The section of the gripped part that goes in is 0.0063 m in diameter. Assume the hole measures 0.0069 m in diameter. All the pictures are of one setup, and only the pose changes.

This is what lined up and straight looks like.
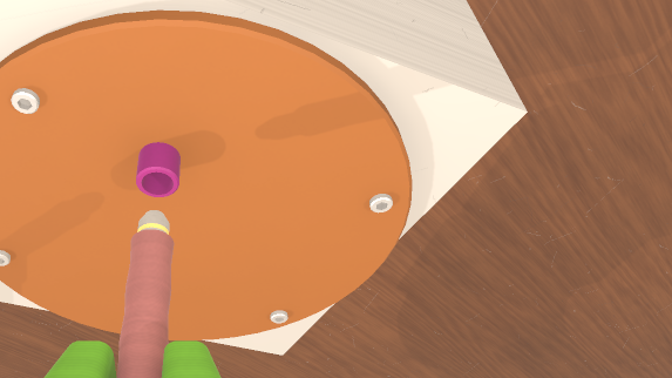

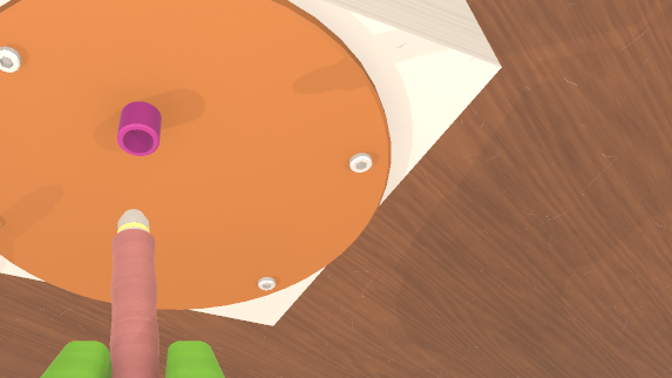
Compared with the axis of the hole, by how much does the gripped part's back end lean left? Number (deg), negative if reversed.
-5
